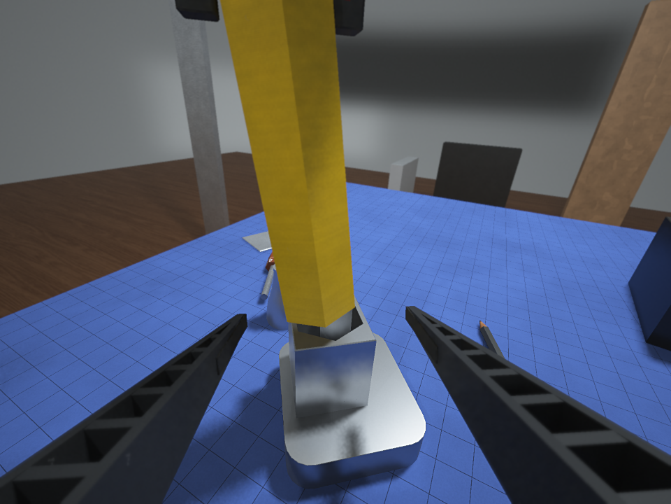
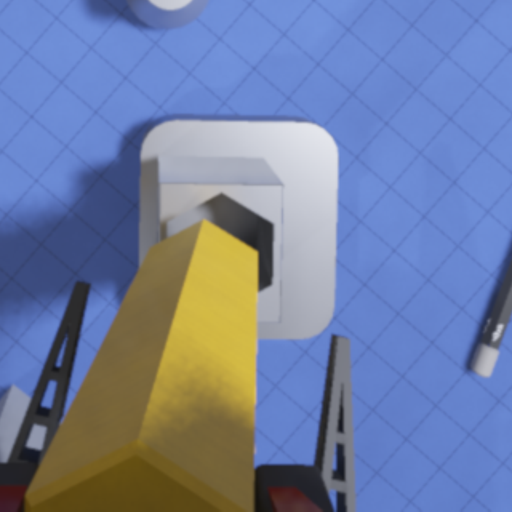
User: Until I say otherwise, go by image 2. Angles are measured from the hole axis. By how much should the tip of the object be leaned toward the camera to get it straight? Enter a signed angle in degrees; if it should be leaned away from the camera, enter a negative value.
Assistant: 3°
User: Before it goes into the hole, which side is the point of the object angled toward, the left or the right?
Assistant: It's angled toward the right.
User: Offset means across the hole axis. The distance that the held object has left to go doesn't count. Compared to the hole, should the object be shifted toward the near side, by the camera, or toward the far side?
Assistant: Toward the near side, 2.9 mm.
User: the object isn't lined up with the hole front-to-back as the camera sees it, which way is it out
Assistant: back, away from the camera
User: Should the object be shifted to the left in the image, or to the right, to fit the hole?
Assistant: It should be shifted to the right.
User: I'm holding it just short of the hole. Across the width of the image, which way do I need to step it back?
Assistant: To the right.
